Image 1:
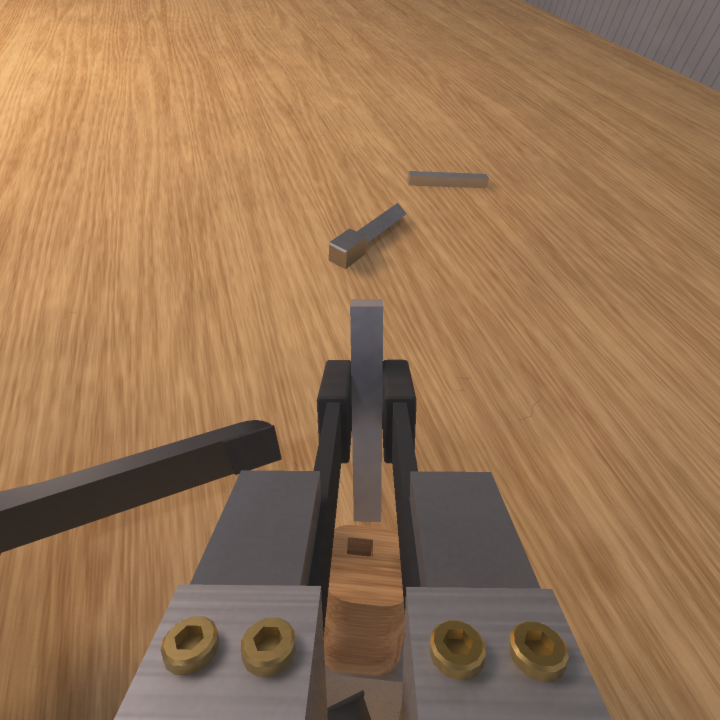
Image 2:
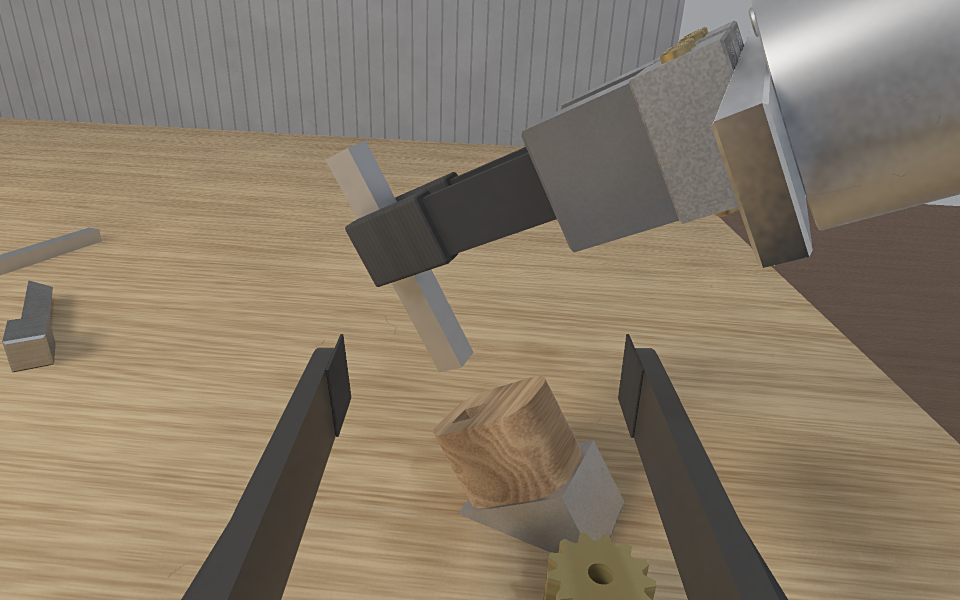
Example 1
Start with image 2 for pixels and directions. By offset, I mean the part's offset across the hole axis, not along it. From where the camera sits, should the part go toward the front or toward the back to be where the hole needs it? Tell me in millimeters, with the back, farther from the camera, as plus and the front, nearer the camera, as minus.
+3 mm
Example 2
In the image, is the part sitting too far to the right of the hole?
Yes
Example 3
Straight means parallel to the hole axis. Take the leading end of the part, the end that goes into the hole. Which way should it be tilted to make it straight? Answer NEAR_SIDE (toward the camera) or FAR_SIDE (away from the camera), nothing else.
NEAR_SIDE
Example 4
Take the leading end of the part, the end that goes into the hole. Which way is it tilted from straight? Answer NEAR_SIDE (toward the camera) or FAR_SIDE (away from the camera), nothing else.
FAR_SIDE
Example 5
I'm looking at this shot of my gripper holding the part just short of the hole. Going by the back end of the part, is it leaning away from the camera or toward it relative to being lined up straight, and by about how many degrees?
Toward the camera, 9.1°
